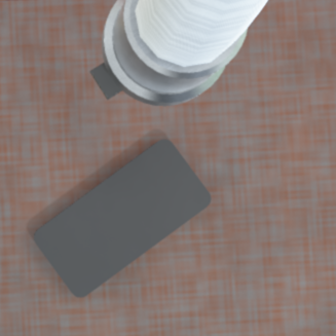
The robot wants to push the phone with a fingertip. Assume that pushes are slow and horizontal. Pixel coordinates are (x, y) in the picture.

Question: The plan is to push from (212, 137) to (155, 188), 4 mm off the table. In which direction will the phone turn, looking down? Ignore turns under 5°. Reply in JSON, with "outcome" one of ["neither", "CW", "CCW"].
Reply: {"outcome": "neither"}
